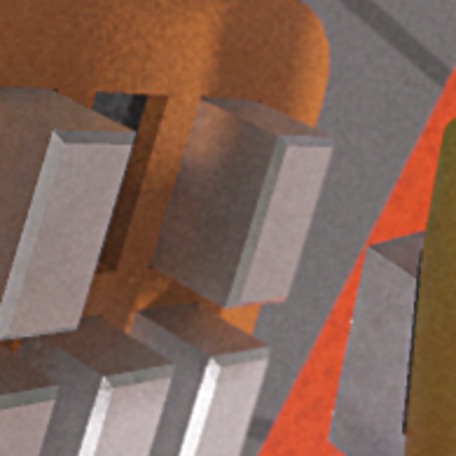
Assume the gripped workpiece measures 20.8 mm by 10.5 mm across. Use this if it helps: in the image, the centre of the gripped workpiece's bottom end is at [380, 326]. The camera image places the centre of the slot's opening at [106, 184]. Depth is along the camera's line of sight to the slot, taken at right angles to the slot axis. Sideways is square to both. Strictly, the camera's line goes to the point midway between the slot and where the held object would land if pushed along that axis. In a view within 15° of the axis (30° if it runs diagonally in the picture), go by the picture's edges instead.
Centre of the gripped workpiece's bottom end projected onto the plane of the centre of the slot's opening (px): [117, 183]
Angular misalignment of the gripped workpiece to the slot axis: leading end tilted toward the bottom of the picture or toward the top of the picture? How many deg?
Up, 6.1°
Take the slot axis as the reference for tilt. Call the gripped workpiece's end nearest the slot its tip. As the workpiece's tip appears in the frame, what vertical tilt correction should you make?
Tip tilted down
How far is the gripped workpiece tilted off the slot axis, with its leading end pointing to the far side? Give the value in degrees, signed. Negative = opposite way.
5.5
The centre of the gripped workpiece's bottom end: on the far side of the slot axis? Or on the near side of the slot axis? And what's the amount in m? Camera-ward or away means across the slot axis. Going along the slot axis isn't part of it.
Far side, 0.0015 m
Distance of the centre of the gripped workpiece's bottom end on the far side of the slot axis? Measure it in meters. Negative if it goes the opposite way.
0.0015
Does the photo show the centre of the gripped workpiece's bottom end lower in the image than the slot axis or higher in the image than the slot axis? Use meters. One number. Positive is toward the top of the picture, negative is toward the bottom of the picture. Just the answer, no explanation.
0.0006
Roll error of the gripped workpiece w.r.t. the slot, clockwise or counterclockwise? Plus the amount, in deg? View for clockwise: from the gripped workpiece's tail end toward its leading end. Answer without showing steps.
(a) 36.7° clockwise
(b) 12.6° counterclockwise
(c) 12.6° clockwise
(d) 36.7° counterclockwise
b
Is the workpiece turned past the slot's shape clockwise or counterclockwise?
counterclockwise
